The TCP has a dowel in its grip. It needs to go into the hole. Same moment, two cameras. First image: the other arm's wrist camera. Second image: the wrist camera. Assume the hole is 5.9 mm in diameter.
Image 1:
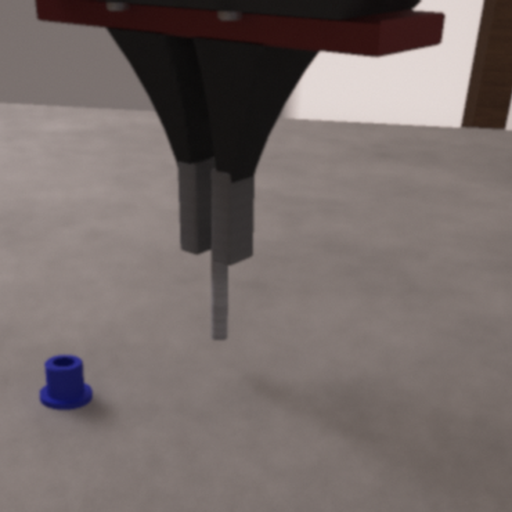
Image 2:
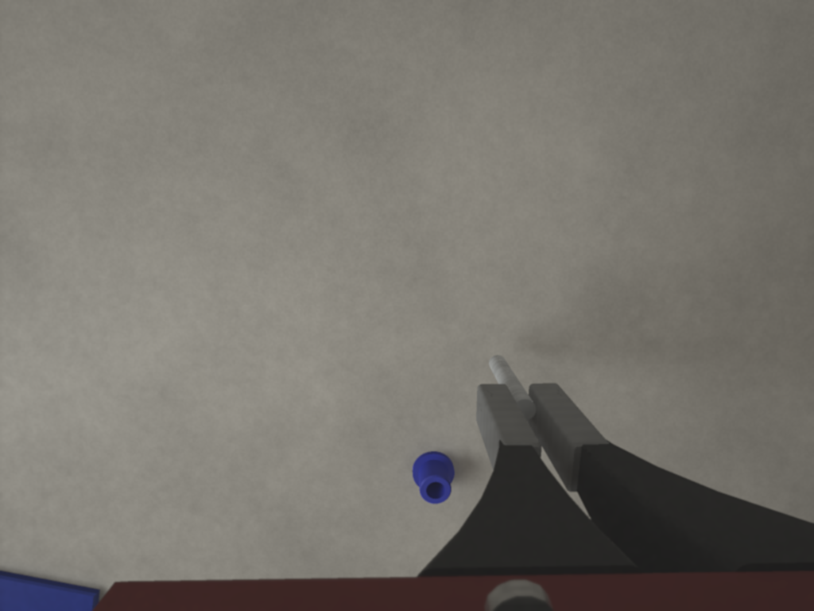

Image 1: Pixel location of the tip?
(219, 337)
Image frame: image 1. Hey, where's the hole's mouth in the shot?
(63, 362)
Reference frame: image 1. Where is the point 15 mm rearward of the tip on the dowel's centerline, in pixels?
(219, 286)
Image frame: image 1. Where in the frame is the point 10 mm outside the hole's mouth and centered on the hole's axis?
(61, 326)
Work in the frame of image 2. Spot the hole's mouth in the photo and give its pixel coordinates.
(435, 490)
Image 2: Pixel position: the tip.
(497, 362)
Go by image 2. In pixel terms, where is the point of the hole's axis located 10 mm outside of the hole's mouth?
(438, 513)
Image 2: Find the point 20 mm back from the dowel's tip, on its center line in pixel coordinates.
(513, 389)
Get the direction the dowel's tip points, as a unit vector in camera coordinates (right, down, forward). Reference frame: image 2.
[0.04, -0.18, 0.98]
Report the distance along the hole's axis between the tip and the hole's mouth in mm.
0.3 mm
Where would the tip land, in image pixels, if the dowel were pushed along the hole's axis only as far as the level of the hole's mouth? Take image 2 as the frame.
(497, 362)
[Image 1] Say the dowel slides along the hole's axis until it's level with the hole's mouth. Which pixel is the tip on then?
(219, 338)
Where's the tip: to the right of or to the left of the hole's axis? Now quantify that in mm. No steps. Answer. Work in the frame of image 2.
right, 28.8 mm
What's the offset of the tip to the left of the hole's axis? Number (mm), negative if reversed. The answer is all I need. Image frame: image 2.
-28.8
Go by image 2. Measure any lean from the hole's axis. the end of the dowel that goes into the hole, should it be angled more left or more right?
left
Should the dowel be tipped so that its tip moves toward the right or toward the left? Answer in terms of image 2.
Its tip should move toward the left.
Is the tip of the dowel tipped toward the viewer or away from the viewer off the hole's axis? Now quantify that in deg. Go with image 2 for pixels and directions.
away, 1.0°
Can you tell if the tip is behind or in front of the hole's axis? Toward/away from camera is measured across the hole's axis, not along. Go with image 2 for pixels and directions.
in front
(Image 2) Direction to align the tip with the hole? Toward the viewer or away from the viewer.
away
